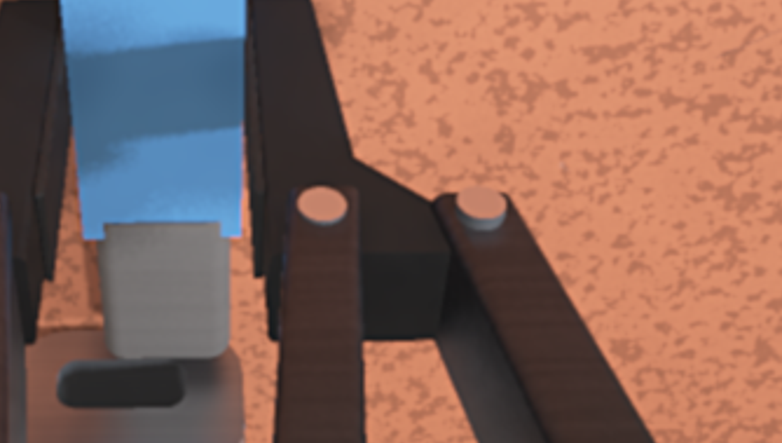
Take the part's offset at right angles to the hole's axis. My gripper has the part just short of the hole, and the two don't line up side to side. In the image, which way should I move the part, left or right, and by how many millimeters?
Left, 7.2 mm

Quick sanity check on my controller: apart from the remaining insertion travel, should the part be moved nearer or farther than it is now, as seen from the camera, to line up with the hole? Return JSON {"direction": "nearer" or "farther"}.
{"direction": "nearer"}
